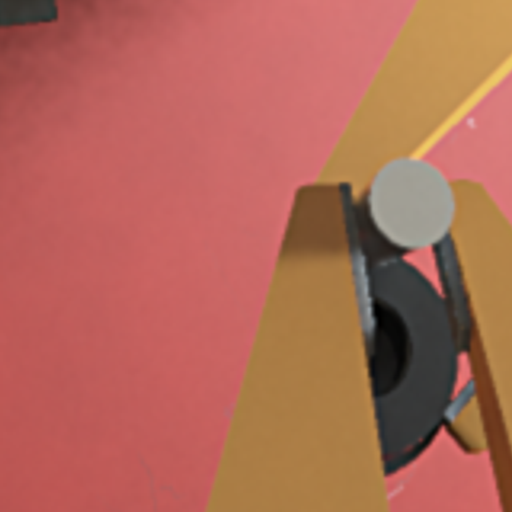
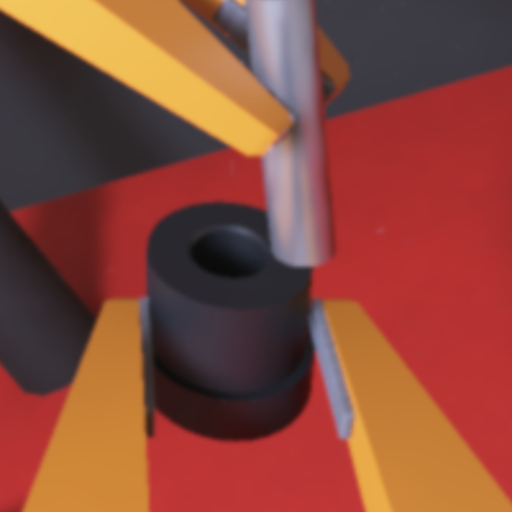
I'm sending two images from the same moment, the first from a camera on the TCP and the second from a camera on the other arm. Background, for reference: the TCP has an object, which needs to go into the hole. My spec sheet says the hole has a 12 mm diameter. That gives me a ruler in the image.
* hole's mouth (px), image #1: (365, 344)
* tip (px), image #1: (366, 232)
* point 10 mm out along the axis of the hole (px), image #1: (372, 331)
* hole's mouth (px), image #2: (228, 250)
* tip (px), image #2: (303, 247)
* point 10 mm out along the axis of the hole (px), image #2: (231, 197)
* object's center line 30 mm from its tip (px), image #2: (285, 59)
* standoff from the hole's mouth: 7.8 mm
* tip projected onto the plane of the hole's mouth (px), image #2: (300, 290)
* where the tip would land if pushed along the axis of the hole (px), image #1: (362, 246)
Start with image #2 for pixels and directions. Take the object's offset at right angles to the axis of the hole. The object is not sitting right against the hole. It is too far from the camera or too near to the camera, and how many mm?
Too near to the camera, by 7.0 mm.
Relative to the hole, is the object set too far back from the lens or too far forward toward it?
Too far forward toward the lens, 7.0 mm.
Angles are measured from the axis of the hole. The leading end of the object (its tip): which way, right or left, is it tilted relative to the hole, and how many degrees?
Right, 9°
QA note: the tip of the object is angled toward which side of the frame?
Right
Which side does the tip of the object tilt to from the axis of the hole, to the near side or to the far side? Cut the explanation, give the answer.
near side
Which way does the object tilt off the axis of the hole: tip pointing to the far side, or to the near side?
near side
